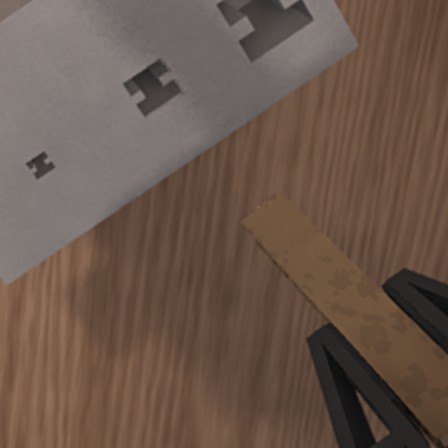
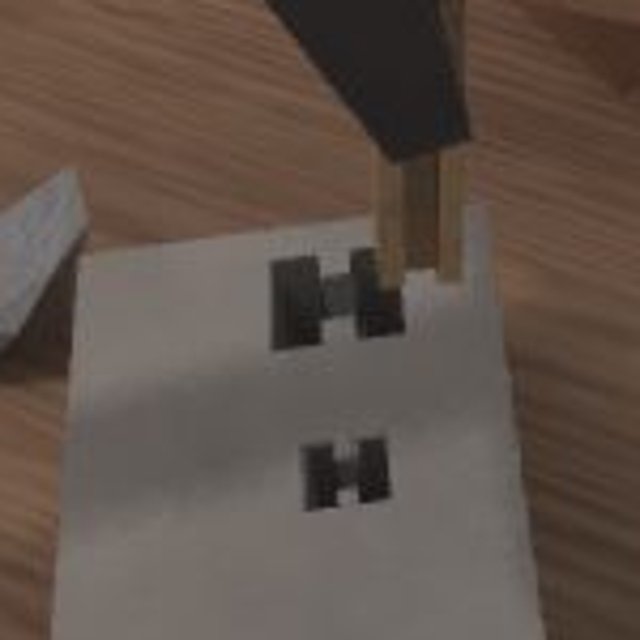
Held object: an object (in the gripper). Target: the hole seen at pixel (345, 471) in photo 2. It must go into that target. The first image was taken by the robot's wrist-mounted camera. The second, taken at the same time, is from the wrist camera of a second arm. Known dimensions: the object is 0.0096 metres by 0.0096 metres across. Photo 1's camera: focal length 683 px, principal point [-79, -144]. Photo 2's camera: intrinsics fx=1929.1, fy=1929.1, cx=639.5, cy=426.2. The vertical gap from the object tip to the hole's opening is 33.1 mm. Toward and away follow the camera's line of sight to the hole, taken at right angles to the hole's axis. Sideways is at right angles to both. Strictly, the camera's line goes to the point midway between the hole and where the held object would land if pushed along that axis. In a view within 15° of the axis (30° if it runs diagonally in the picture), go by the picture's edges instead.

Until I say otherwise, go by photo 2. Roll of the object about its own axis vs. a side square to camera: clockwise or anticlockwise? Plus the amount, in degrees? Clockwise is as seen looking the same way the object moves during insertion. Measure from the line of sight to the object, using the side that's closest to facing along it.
5° anticlockwise
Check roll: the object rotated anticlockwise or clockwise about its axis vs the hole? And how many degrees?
2° anticlockwise
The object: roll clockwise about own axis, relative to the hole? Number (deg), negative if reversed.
-2
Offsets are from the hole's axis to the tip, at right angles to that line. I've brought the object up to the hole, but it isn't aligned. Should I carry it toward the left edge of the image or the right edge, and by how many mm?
The left edge, 14.1 mm
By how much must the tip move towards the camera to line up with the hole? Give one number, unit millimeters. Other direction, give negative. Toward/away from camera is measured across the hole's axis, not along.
0.5
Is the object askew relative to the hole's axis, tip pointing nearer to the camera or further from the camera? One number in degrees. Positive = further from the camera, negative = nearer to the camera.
-2
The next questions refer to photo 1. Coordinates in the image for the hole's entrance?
[153, 89]
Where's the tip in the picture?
[268, 219]
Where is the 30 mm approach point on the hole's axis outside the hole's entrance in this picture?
[219, 164]
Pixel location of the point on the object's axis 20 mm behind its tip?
[350, 305]
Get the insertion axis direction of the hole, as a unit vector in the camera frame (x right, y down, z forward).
[-0.11, -0.17, 0.98]
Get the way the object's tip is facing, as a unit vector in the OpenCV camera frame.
[-0.23, -0.24, 0.94]
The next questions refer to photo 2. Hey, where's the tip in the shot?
[417, 261]
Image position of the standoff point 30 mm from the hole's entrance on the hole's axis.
[304, 307]
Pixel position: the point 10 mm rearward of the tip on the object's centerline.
[417, 194]
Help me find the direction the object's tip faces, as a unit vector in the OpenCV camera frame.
[-0.07, 0.71, 0.70]
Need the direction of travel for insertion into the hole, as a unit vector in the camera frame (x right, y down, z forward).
[0.05, 0.66, 0.75]
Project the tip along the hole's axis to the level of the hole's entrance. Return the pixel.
[451, 445]
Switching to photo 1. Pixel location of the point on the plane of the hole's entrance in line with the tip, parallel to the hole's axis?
[186, 127]
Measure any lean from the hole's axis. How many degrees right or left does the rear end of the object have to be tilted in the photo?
2° left.
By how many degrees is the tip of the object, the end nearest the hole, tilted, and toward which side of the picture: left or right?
2° to the left
